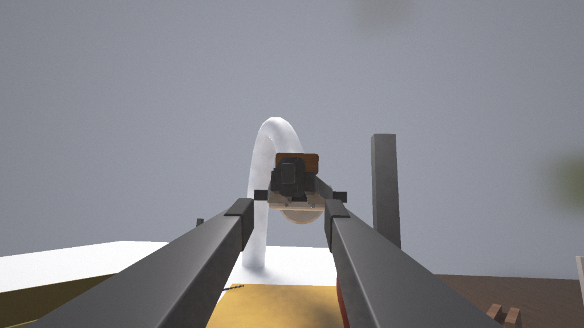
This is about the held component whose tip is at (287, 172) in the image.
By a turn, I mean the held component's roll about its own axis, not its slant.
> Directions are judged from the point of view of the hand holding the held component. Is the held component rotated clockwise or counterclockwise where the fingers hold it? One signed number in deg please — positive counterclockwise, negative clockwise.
0.0
